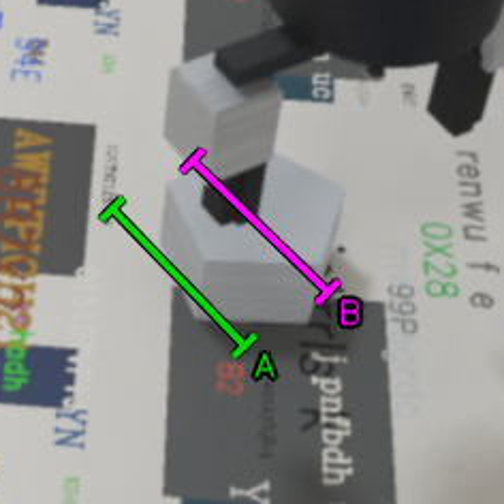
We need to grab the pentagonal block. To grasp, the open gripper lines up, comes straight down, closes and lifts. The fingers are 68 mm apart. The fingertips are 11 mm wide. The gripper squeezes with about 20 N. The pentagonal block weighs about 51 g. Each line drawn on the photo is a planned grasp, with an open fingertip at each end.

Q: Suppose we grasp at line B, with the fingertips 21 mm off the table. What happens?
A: It's held firmly, and lifts cleanly.
